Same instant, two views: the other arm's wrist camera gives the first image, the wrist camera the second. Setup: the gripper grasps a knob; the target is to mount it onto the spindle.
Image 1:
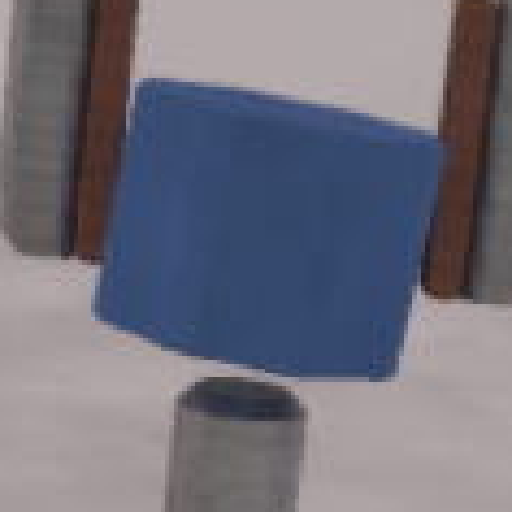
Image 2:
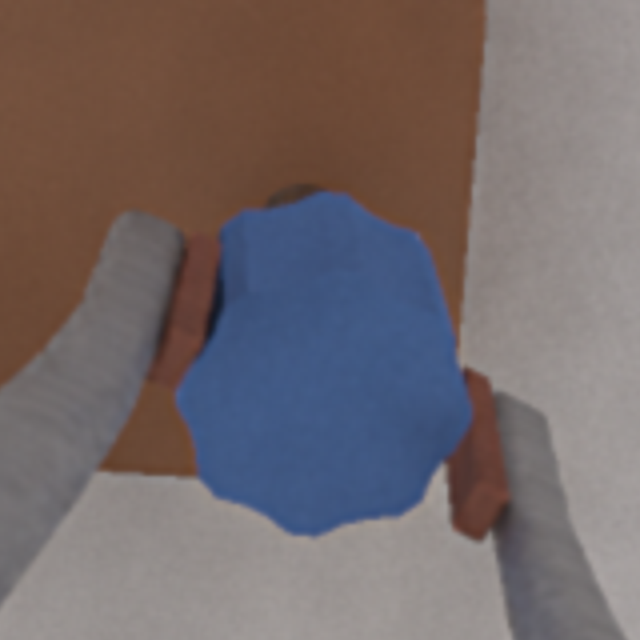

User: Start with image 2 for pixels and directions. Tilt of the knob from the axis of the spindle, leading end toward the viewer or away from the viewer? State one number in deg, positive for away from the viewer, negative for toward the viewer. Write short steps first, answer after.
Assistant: If it were straight, the knob would be seen about 22° from end-on
It's seen about 25° from end-on
Its rear end leans 25 - 22 = 3° away from the viewer, so its leading end points toward the viewer
So: -3
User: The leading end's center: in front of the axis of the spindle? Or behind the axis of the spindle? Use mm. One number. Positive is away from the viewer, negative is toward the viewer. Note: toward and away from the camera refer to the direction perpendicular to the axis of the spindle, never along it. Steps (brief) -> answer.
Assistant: Image 2: leading end at [313, 315], spindle at [293, 343]
Image 1: leading end at [244, 339], spindle at [243, 388]
Let g be the gap along the axis, d the offset away from image 2's camera, and s the offset to the right in image 2
s ≈ 1.4 mm
In image 2 it looks -2.3 mm out along the axis: 0.39 g + 0.92 d - 0.01 s = -2.3
In image 1 it looks 3.2 mm out along the axis: 0.98 g - 0.18 d + 0.09 s = 3.2
Solving: g = 2.5 mm, d = -3.5 mm
So: -3.5
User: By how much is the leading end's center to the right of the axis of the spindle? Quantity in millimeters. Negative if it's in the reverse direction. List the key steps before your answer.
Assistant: Leading end at [313, 315], spindle at [293, 343]
Gap along the axis ≈ 2.5 mm
Pushed straight on, it lands at [313, 303]
Its miss has a component of 17.1 px to the right
Scale that way ≈ 12.45 px/mm
Offset = 17.1 / 12.45 = 1.4 mm
So: 1.4
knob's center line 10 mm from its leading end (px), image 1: [275, 192]
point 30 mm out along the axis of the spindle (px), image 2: [278, 524]
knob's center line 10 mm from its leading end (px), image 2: [320, 372]
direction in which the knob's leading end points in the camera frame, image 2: [-0.05, -0.34, 0.94]
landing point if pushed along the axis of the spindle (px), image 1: [240, 376]
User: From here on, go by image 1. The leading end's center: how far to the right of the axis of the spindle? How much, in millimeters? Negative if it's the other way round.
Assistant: -0.3
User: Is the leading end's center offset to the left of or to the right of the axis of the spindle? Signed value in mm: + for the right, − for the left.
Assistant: -0.3
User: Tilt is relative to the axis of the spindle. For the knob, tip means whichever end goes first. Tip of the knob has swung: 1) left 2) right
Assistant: 1
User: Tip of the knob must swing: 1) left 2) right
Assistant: 2
